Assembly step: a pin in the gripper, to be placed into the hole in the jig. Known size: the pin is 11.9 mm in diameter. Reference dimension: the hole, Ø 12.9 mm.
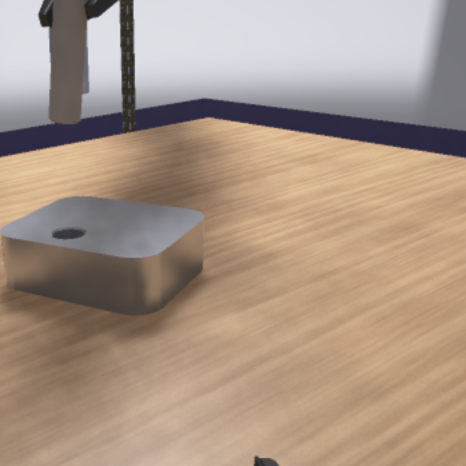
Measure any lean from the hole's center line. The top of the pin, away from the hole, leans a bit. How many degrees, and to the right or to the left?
7.1° to the right
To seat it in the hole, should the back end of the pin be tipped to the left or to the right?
left
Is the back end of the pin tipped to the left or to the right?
right
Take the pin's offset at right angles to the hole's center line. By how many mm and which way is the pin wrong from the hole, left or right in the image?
2 mm right
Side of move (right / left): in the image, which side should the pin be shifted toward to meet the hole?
Left
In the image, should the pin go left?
Yes
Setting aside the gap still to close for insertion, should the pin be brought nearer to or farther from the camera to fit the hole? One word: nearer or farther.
nearer
